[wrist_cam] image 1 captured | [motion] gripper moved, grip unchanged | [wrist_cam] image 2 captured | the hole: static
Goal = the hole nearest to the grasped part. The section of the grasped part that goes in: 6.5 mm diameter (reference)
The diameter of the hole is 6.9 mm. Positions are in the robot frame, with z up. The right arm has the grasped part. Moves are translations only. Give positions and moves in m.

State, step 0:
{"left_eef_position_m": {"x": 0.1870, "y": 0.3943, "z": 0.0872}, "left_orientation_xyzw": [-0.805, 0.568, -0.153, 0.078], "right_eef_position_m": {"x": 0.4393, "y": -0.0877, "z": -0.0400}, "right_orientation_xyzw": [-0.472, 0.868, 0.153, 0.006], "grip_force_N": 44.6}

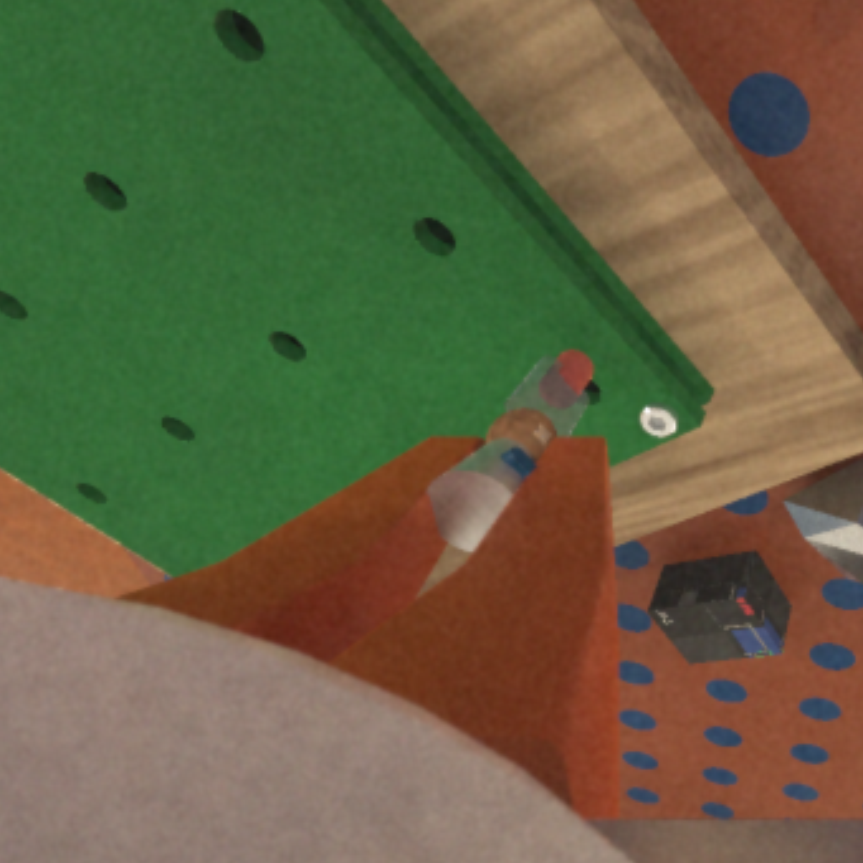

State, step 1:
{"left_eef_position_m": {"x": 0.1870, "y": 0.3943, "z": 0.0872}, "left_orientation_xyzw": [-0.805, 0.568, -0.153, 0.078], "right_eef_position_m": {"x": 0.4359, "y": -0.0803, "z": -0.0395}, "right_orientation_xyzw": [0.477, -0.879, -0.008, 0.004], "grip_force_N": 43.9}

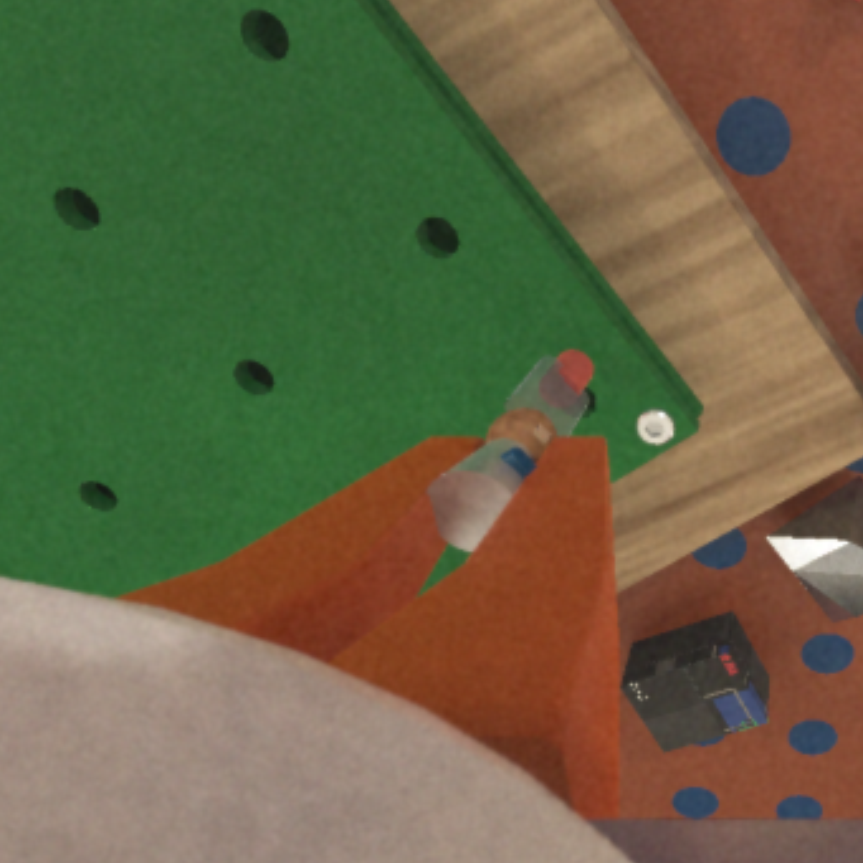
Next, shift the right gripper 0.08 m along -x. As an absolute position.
{"x": 0.3559, "y": -0.0803, "z": -0.0395}

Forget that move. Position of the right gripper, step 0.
{"x": 0.4393, "y": -0.0877, "z": -0.0400}

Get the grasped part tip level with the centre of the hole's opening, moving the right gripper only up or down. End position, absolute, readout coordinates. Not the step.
{"x": 0.4359, "y": -0.0803, "z": -0.0430}

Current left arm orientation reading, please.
[-0.805, 0.568, -0.153, 0.078]
